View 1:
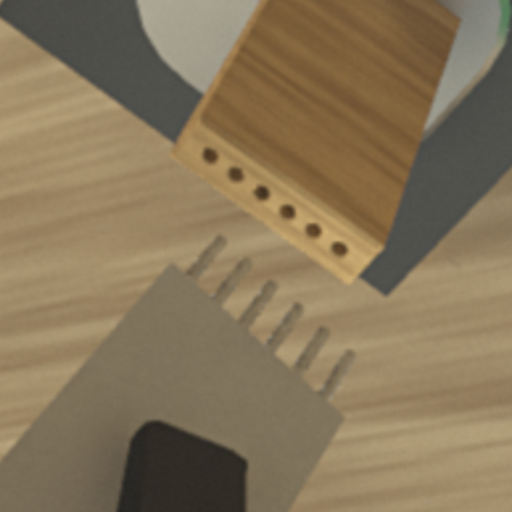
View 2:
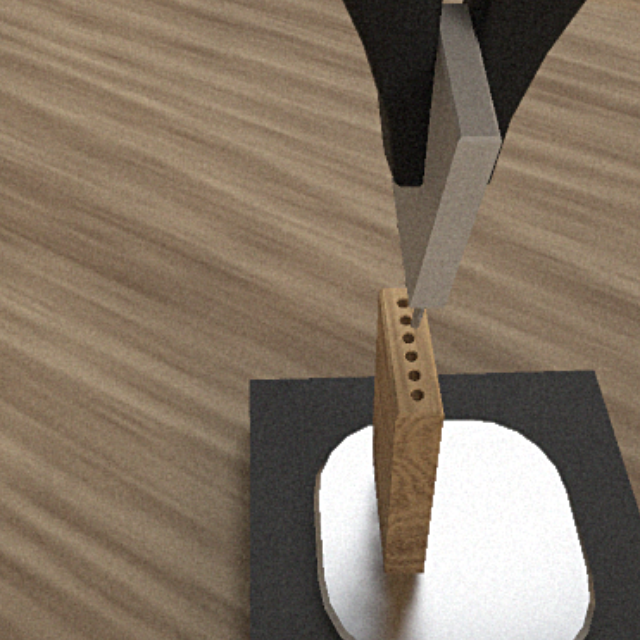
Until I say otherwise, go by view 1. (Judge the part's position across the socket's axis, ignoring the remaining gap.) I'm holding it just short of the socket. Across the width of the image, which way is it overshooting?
To the right.

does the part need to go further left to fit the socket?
yes

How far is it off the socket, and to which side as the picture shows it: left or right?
4 mm to the right

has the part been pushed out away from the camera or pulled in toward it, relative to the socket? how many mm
pushed out away from the camera, 1 mm

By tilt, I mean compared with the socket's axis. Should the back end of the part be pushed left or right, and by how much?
Right, 10°

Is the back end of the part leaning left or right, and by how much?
Left, 10°

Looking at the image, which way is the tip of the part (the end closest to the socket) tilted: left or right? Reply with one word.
right
